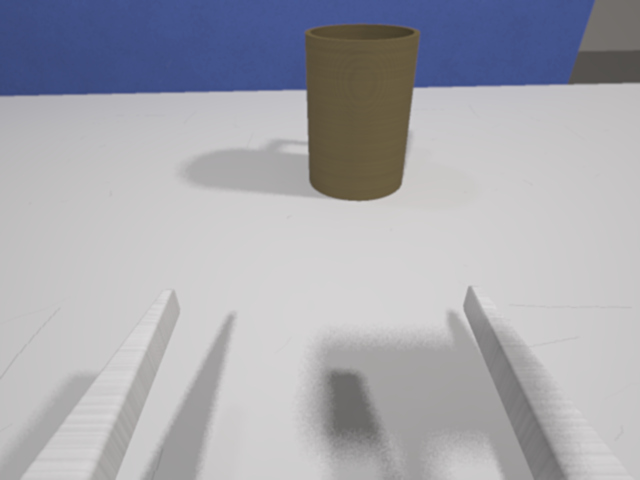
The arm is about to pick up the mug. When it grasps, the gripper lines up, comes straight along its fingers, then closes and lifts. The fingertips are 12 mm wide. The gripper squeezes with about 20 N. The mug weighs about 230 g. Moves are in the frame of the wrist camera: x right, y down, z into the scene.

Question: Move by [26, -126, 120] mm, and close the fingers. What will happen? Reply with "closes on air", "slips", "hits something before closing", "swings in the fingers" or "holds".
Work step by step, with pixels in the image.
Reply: Open fingertips: [284, 77] and [438, 75]
Their height above the table: 79 mm
Way in: clear.
The fingers overlap it by 24 mm from their tips.
Width at the pads: 67 mm
Once gripped, the pads press on it about 20° from head-on.
Weight: about 230 g
Center of mass: [360, 118]
The pads can hold that.
Answer: holds
